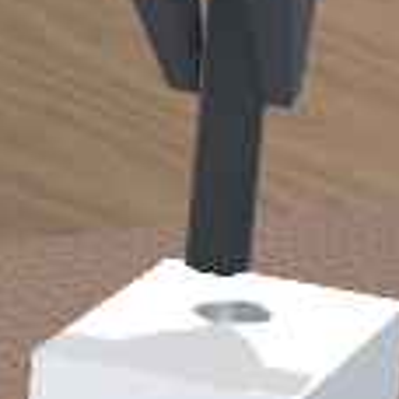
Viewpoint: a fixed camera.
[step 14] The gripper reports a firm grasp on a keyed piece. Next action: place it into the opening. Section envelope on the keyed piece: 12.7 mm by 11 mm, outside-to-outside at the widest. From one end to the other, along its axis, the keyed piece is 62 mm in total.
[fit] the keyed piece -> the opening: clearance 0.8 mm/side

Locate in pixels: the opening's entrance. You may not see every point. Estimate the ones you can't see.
(233,311)

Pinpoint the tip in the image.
(217,267)

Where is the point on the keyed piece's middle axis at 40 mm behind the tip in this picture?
(238,28)

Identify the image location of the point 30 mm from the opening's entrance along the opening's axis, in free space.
(248,134)

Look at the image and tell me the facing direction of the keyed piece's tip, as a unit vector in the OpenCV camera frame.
[-0.09, 0.97, 0.21]

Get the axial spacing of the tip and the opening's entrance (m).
0.0071 m

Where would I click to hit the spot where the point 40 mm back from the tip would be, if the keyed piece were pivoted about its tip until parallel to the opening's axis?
(237,28)

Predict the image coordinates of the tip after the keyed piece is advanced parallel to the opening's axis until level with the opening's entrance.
(213,309)

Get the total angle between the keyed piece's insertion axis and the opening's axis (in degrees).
1 degree
